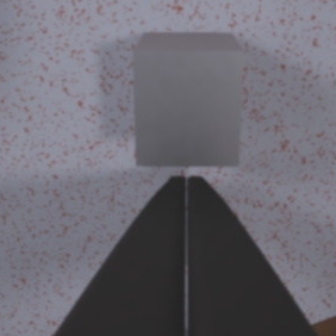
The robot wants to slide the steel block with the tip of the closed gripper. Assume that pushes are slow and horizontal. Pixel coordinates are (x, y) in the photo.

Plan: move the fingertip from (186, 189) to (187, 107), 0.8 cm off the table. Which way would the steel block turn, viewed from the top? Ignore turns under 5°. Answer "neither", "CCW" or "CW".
neither
